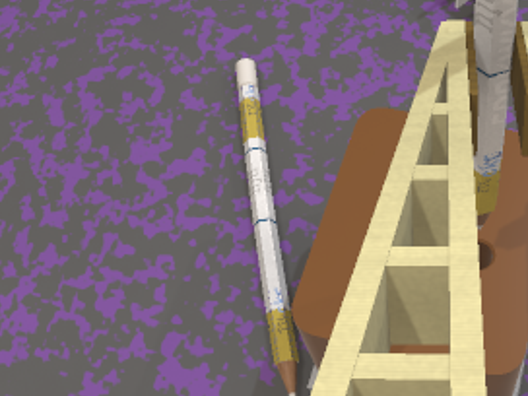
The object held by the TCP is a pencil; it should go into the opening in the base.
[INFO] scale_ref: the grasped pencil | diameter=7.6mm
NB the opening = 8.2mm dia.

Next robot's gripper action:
It's lined up and straight, so slide it straight in.
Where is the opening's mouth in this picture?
(477, 254)
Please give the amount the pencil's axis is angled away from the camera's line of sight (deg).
28°
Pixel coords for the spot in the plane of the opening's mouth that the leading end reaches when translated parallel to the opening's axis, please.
(477, 255)
